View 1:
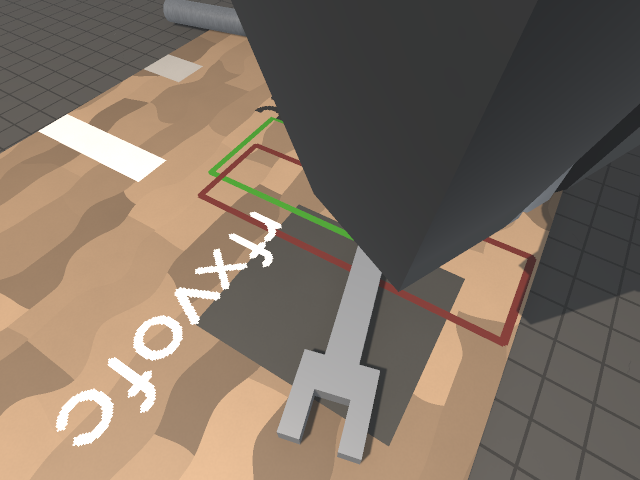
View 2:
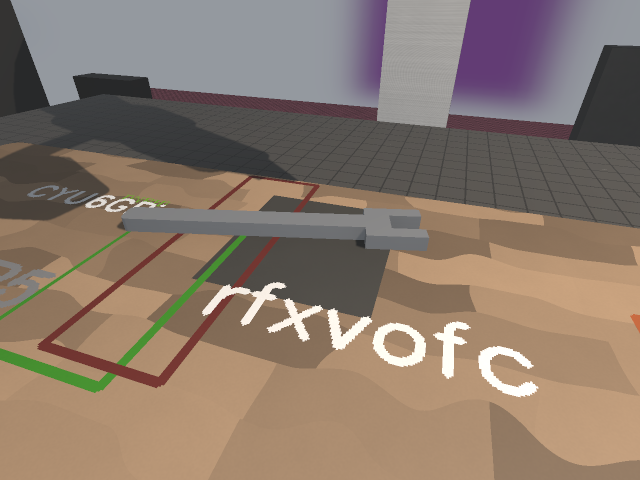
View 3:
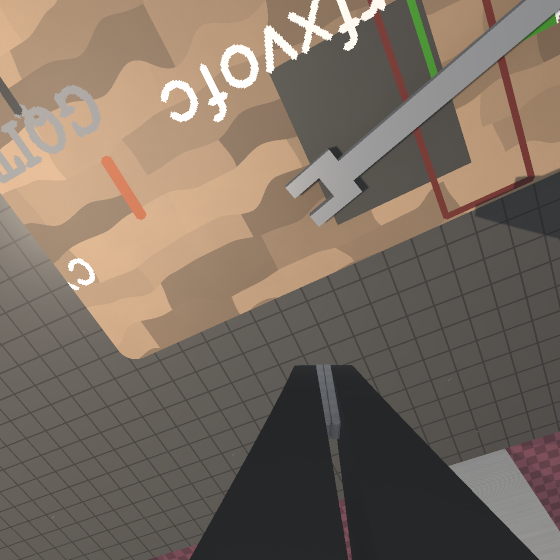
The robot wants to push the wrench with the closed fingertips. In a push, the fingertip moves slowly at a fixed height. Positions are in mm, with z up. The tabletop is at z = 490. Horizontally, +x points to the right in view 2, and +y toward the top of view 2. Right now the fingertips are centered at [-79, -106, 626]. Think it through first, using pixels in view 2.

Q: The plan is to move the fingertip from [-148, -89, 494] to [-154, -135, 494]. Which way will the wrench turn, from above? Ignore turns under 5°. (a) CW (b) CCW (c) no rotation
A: Center of mass: [286, 224]
Path: [310, 202] to [296, 245]
Looking along the push, its line passes 9 mm left of the center of mass.
Pushing on the left turns it clockwise.
Answer: a
